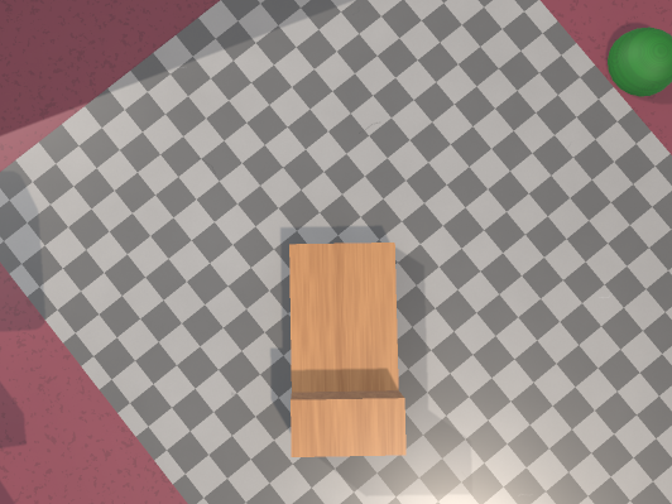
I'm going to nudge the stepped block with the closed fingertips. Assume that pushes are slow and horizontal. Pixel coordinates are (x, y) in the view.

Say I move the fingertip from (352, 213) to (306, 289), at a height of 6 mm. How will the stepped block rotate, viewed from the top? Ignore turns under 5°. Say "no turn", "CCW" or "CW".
CCW
